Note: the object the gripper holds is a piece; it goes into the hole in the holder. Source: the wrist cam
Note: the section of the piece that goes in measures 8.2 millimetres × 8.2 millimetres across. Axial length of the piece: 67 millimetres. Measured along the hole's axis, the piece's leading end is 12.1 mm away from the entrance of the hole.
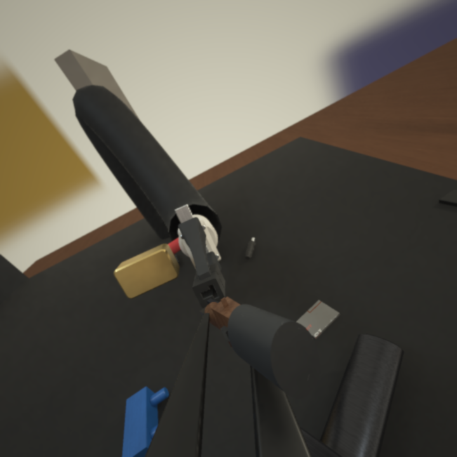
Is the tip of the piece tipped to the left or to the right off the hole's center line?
Left
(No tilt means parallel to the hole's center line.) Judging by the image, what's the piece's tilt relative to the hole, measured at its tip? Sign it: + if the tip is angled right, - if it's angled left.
-23.3°
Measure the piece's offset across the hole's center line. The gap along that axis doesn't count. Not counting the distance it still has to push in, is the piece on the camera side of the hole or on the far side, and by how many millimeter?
On the far side, 2 mm.
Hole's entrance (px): (208, 293)
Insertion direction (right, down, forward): [-0.03, -0.23, 0.97]
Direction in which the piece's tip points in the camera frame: [-0.45, 0.09, 0.89]
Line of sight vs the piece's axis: 25.5°
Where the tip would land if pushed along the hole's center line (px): (208, 297)
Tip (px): (207, 309)
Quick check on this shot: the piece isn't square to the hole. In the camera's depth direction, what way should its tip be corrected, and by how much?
Toward the camera, 21.9°
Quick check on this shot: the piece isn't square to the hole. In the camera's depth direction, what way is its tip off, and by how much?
Away from the camera, 21.9°
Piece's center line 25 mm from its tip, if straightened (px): (203, 342)
